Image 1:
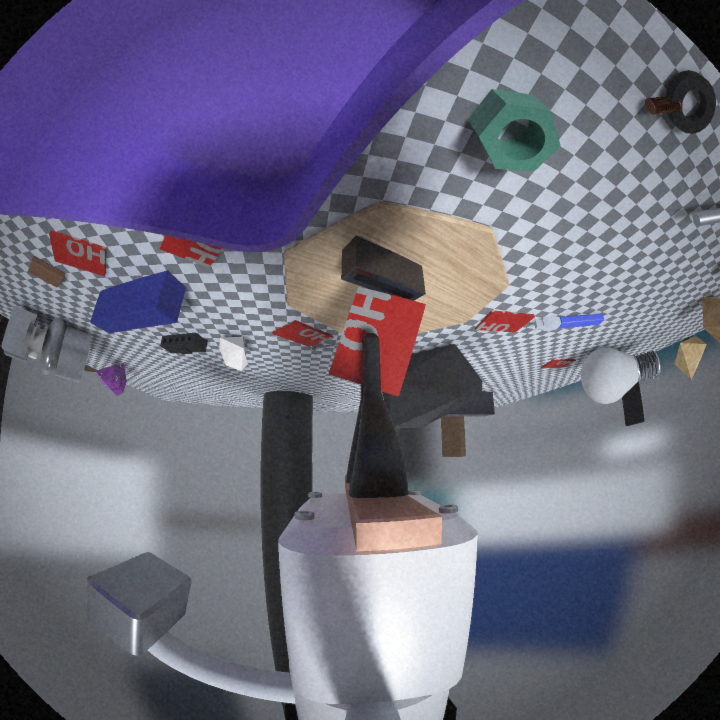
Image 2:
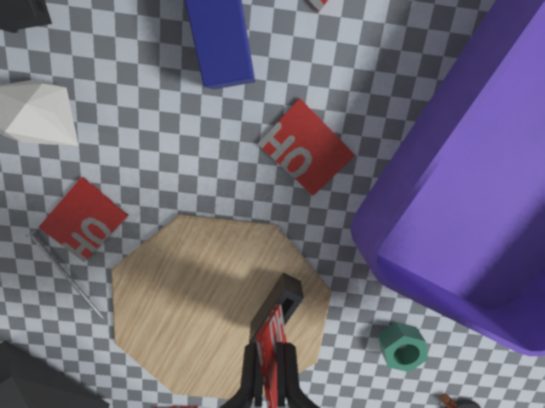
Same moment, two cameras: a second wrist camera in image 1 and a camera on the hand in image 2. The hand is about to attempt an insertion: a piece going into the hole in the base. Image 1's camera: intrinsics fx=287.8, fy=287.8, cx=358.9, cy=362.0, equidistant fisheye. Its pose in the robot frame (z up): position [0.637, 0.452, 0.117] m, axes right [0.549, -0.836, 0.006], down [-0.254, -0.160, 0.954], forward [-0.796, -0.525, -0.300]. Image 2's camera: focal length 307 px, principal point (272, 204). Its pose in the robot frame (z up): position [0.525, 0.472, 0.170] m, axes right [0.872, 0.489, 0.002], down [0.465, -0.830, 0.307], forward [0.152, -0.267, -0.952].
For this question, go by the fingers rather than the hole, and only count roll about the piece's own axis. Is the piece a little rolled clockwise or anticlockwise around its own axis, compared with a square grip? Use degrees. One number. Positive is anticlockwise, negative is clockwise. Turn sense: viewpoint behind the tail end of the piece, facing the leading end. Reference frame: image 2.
+10

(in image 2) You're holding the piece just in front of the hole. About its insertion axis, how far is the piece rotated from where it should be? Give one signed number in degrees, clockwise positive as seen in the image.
-41°

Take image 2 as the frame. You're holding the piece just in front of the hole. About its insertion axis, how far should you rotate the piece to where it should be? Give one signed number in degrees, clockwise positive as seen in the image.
+41°

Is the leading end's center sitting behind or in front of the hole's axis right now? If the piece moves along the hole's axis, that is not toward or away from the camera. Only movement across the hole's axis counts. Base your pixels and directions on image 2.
Behind

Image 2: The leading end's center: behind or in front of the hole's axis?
Behind

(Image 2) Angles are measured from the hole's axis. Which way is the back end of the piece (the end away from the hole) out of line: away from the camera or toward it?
Toward it

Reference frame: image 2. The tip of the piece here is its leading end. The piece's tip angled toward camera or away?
away
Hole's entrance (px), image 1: (385, 287)
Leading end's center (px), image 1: (391, 295)
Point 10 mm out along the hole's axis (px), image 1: (387, 311)
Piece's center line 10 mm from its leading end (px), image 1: (383, 322)
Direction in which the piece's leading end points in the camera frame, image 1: [0.31, -0.95, 0.10]
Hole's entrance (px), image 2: (275, 321)
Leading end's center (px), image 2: (283, 333)
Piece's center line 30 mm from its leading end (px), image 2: (266, 372)
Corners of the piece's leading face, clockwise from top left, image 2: (275, 304), (280, 304), (290, 362), (285, 362)
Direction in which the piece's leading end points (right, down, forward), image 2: [0.21, 0.00, 0.98]
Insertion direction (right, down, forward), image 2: [0.00, -0.31, 0.95]
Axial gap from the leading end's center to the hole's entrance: 0.53 cm
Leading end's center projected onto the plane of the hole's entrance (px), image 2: (282, 324)
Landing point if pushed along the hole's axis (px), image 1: (391, 282)
